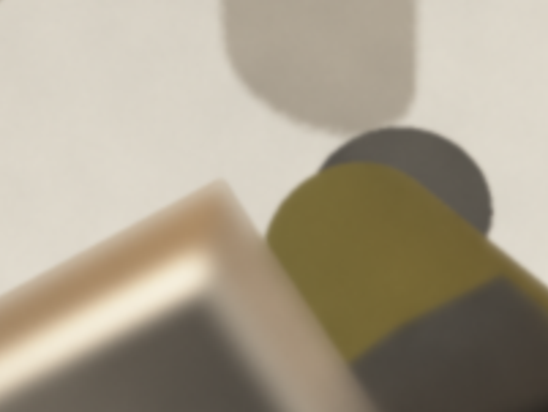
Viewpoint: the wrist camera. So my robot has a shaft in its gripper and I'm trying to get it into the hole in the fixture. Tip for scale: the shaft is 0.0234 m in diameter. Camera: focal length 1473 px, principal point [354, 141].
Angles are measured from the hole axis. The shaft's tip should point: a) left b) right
b

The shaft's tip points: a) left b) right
a

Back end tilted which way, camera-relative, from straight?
Toward the camera.

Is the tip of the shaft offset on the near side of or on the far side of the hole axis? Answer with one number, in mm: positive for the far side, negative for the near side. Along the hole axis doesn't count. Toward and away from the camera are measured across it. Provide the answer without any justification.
-2.3
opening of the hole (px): [399, 214]
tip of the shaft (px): [356, 256]
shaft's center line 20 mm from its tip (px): [400, 306]
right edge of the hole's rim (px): [492, 212]
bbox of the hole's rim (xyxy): [306, 127, 492, 296]
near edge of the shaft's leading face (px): [350, 162]
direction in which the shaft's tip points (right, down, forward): [-0.24, -0.20, 0.95]
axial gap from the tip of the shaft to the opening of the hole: 17.1 mm
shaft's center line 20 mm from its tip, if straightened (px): [355, 337]
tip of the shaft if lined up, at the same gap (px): [402, 272]
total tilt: 17 deg
